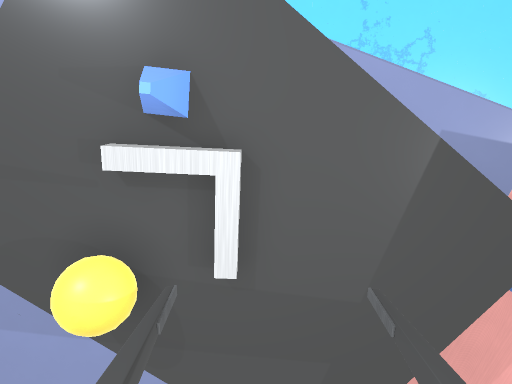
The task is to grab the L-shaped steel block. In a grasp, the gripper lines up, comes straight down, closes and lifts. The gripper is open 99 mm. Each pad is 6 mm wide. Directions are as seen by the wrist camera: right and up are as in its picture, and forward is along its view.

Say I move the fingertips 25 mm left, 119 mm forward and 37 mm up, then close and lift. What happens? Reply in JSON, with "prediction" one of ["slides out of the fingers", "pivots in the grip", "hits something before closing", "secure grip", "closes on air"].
{"prediction": "secure grip"}
